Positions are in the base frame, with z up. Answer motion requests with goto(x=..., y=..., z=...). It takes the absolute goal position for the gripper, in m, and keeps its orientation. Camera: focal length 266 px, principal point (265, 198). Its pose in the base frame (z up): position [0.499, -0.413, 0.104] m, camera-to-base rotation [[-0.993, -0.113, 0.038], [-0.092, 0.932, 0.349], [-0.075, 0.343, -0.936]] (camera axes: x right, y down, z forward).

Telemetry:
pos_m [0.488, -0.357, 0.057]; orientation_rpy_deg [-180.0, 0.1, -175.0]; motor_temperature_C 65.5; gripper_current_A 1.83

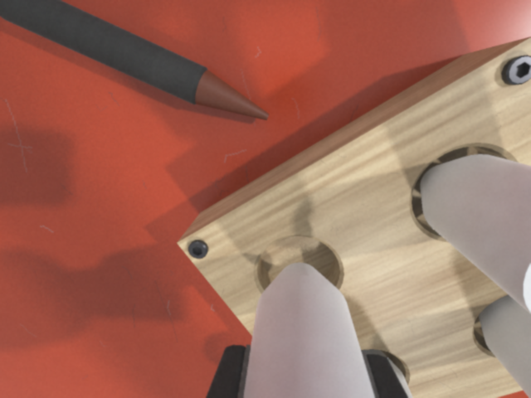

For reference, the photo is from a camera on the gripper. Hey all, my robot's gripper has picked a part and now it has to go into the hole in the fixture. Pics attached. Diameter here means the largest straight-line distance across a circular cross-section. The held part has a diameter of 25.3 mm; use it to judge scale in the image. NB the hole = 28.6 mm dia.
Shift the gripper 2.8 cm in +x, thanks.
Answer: goto(x=0.516, y=-0.357, z=0.057)

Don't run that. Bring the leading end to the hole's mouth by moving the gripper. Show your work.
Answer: Now at [0.488, -0.357, 0.057]
Move by [0.000, 0.001, -0.003]
x: 0.488 + 0.000 = 0.488
y: -0.357 + 0.001 = -0.356
z: 0.057 - 0.003 = 0.054
So: goto(x=0.488, y=-0.356, z=0.054)
